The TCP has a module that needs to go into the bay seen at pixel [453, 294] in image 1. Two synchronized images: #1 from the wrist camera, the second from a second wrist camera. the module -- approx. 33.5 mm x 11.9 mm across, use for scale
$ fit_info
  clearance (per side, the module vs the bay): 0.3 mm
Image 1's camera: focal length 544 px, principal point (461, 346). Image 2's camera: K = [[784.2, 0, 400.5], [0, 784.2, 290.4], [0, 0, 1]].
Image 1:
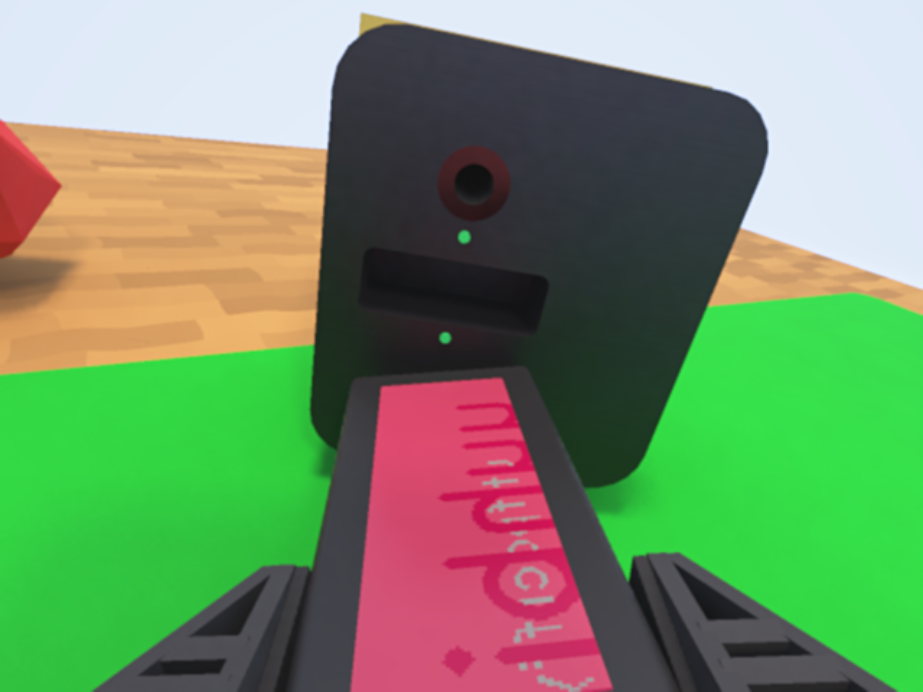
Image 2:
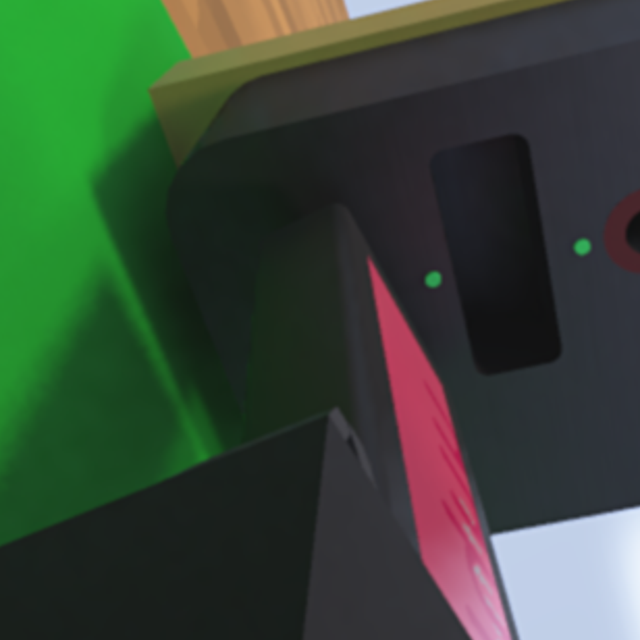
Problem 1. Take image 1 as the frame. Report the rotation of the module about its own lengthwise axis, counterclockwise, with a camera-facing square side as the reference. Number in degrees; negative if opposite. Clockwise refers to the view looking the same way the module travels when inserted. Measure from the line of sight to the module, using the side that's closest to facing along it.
-3.2

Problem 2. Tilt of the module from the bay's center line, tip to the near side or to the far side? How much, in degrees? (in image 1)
4.1 degrees to the far side

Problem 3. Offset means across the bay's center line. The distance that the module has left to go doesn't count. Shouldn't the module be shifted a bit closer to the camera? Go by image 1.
Yes

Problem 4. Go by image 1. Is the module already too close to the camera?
No

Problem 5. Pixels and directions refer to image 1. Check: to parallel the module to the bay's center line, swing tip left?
no

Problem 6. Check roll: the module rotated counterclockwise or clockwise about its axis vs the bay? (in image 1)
counterclockwise

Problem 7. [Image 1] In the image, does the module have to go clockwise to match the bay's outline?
Yes.

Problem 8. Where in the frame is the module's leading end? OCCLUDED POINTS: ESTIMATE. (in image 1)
(442, 398)

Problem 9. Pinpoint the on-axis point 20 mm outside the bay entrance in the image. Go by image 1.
(453, 342)

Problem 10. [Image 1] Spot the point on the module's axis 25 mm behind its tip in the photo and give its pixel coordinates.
(451, 478)

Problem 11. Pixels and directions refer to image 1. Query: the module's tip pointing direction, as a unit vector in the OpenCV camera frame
[-0.09, -0.39, 0.92]

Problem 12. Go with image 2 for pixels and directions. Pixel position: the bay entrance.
(500, 264)

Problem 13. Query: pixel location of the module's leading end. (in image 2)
(360, 323)

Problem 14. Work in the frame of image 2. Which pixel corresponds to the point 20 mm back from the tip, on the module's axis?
(373, 422)

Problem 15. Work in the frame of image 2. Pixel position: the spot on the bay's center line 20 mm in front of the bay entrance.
(524, 342)

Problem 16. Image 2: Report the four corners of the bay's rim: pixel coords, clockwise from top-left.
(426, 153), (526, 129), (564, 360), (477, 378)

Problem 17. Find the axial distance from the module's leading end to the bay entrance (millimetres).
5.6

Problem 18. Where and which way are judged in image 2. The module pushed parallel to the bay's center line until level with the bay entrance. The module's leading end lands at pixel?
(361, 302)

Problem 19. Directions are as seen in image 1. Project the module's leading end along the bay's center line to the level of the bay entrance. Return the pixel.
(442, 383)

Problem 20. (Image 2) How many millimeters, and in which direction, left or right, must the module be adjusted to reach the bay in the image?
19.1 mm, right
